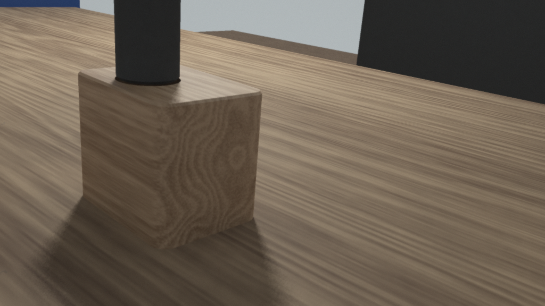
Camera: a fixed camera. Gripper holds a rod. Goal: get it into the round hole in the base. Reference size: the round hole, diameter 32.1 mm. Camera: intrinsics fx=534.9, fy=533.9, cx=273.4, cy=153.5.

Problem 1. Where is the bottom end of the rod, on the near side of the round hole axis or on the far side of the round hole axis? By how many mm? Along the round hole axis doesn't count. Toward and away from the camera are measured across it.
Hard to tell from this view: somewhere between 8.0 mm to the near side and 2.0 mm to the far side. A closer look or another angle would help.
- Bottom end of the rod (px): x=148, y=78
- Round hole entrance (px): x=148, y=78
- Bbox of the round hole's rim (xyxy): [114, 72, 180, 86]
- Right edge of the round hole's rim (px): x=180, y=80
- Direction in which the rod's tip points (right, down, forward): [-0.07, 0.94, 0.33]
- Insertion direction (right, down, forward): [-0.08, 0.94, 0.33]
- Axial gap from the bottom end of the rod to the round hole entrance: 0.3 mm
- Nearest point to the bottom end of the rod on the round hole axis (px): x=148, y=78
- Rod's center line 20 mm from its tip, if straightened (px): x=148, y=37
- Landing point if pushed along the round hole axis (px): x=148, y=79
